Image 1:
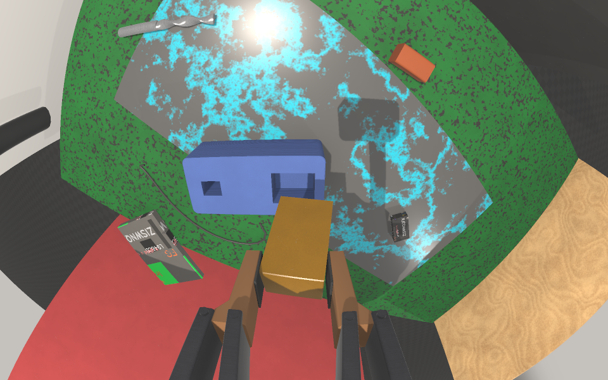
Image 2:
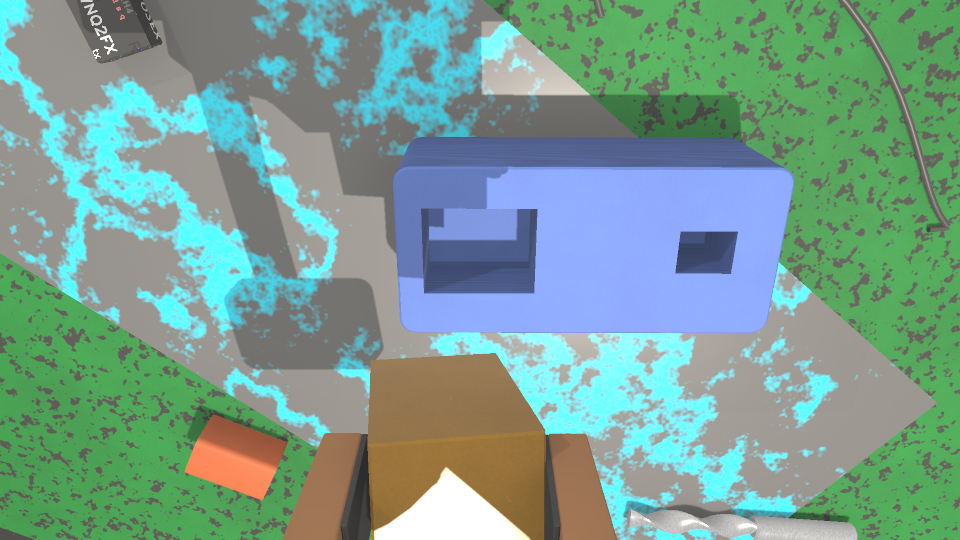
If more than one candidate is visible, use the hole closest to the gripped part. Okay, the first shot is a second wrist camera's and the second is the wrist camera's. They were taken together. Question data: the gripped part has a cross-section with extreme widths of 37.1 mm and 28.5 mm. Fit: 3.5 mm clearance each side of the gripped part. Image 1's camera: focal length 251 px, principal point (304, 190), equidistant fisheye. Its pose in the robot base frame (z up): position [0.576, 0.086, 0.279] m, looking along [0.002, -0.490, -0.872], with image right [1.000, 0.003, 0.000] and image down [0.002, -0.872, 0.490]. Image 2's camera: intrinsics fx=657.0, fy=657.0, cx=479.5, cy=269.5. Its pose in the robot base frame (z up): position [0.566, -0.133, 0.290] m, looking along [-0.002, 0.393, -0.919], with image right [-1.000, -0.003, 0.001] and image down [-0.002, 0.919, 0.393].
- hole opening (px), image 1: (293, 188)
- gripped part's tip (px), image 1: (306, 211)
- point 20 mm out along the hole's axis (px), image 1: (292, 198)
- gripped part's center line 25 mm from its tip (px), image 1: (301, 238)
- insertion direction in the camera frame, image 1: [0.00, -0.49, 0.87]
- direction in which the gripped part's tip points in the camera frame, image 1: [0.15, -0.69, 0.71]
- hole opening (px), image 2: (479, 252)
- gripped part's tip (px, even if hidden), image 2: (435, 401)
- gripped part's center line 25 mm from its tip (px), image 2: (443, 434)
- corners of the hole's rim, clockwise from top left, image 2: (421, 208), (537, 208), (534, 293), (423, 293)
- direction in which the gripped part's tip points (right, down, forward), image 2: [-0.15, -0.15, 0.98]
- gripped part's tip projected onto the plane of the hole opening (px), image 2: (446, 299)
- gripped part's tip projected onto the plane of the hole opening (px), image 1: (306, 170)
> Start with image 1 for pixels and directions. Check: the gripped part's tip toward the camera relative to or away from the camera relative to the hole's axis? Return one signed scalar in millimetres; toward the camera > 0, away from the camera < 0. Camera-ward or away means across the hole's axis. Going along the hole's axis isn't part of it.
+20.6
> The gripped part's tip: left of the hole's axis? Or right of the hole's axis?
right
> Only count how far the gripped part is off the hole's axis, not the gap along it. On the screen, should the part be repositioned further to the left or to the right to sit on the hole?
It should be repositioned further to the left.
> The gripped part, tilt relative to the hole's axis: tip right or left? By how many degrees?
8.1° right
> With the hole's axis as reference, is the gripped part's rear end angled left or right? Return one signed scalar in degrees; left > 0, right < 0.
+8.1
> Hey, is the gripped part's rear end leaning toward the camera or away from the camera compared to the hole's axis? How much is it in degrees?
14.9° away
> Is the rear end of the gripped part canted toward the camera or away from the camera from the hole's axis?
away
